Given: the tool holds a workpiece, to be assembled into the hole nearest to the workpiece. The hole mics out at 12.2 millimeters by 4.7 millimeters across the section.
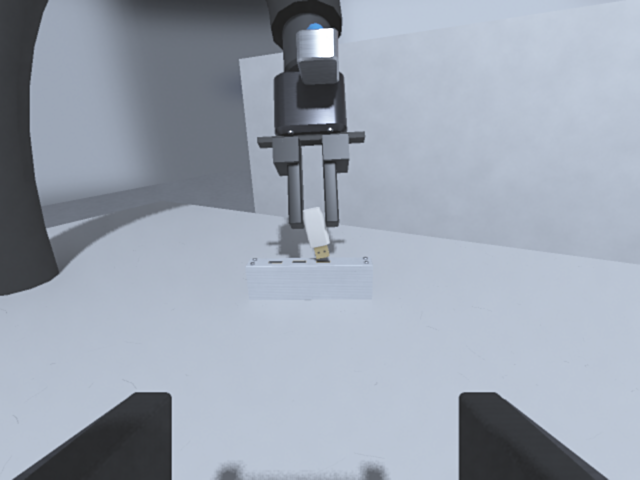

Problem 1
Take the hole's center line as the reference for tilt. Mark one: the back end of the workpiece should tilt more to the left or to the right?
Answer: right
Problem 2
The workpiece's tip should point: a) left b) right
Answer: a
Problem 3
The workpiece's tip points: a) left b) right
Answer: b
